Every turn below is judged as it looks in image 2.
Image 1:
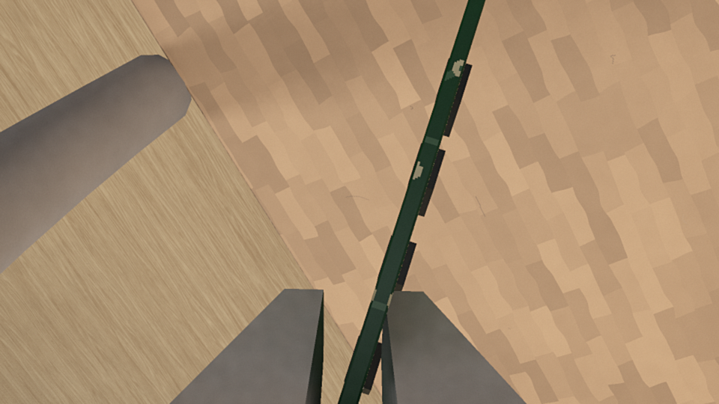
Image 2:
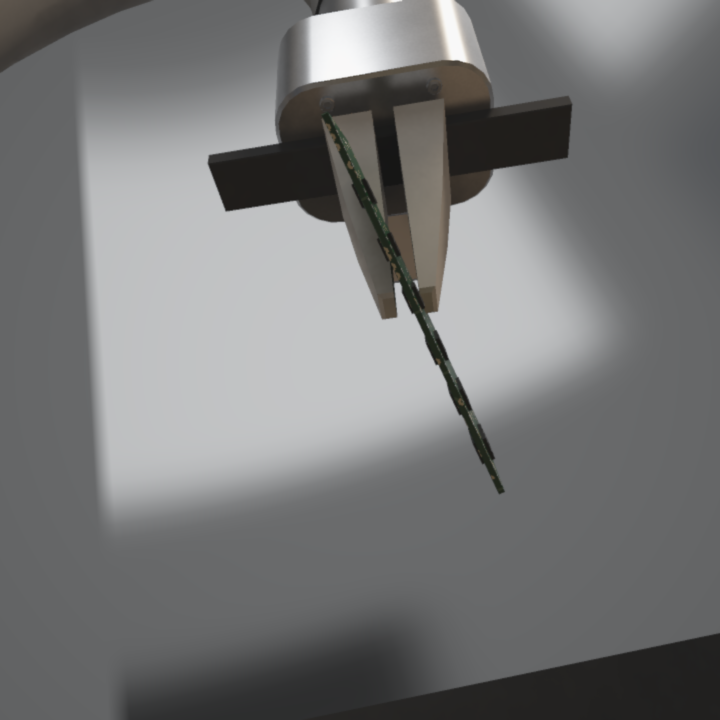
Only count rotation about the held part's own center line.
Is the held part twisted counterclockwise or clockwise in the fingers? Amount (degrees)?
counterclockwise, 17°
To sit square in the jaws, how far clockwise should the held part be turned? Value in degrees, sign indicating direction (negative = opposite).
17
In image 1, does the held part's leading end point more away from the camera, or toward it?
away
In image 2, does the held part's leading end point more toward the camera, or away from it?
toward
